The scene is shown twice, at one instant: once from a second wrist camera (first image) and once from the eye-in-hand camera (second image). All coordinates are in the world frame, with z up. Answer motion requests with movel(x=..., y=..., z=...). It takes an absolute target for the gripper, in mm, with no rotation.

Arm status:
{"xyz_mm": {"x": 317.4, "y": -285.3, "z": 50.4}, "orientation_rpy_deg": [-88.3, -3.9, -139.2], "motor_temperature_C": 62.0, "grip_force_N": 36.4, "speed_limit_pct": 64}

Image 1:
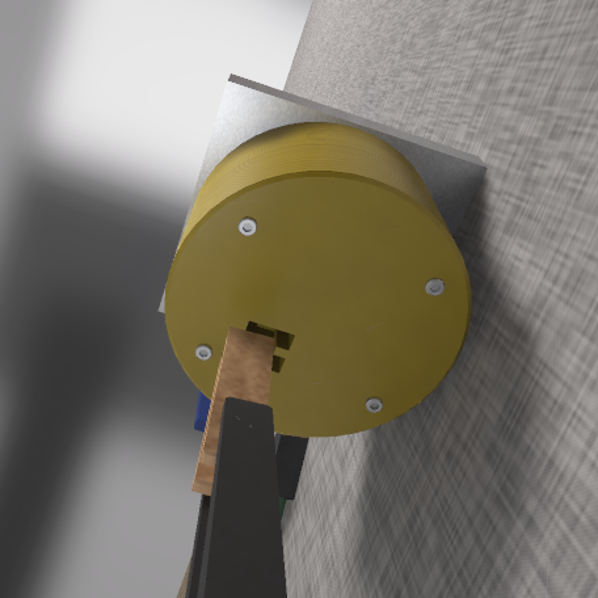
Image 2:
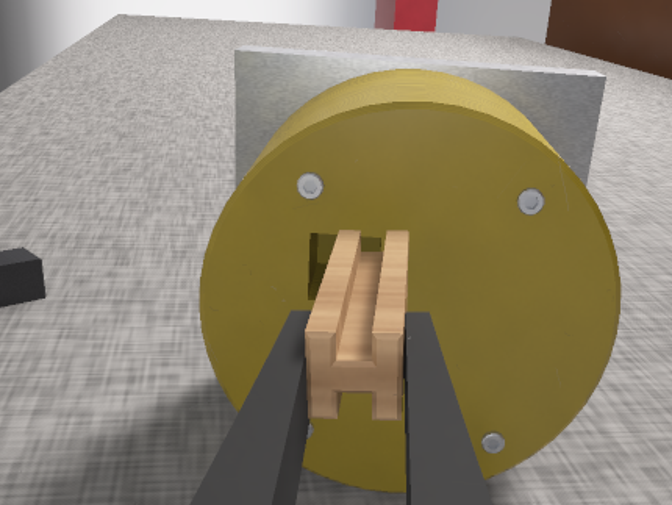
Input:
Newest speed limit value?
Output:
64%

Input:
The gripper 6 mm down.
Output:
movel(x=317.4, y=-285.3, z=44.4)
